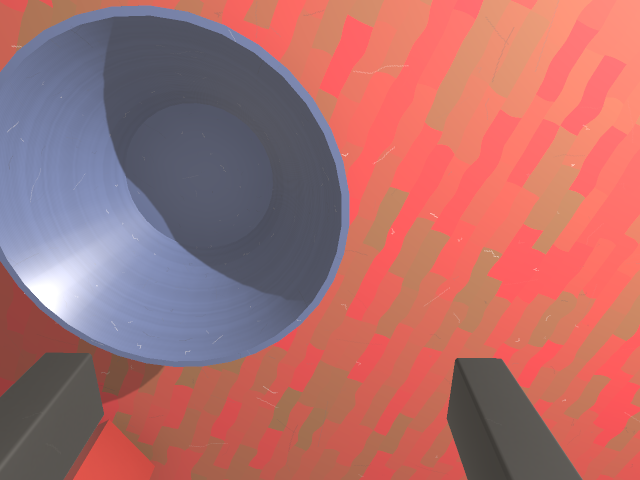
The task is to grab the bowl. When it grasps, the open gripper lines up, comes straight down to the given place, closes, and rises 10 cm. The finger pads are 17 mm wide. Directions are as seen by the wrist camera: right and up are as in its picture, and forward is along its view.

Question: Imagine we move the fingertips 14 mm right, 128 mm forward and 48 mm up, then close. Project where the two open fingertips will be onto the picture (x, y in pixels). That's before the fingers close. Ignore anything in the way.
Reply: (251, 207) and (403, 209)

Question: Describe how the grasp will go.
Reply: It swings in the fingers, since they grip too far from its center of mass.

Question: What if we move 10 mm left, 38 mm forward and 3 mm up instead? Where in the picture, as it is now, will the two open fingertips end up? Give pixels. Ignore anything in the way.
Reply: (128, 333) and (380, 336)
